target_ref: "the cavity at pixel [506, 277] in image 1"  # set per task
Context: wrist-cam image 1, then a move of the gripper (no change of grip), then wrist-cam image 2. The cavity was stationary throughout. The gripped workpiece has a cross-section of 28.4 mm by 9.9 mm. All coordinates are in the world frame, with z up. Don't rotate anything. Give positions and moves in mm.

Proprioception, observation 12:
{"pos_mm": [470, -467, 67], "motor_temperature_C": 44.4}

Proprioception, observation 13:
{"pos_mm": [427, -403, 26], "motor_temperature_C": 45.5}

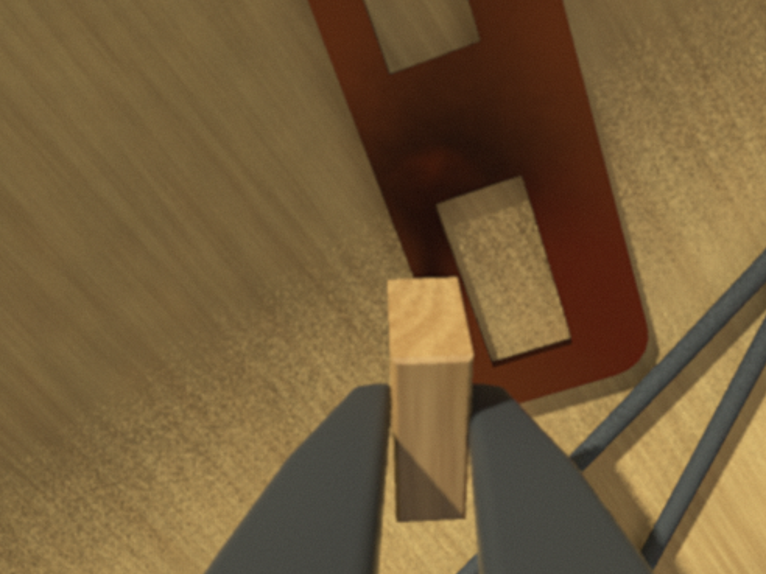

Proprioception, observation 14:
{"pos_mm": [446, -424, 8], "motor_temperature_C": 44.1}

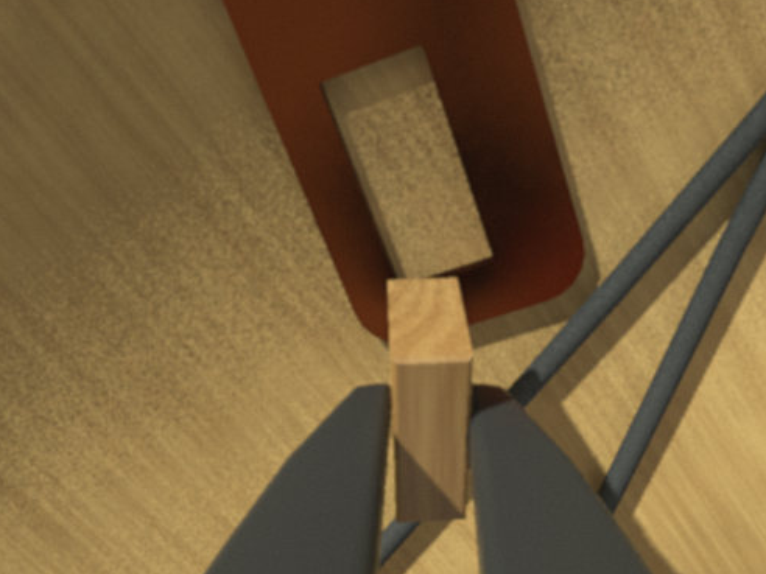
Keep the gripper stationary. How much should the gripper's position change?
[0, 0, 0]
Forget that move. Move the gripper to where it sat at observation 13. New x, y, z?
[427, -403, 26]
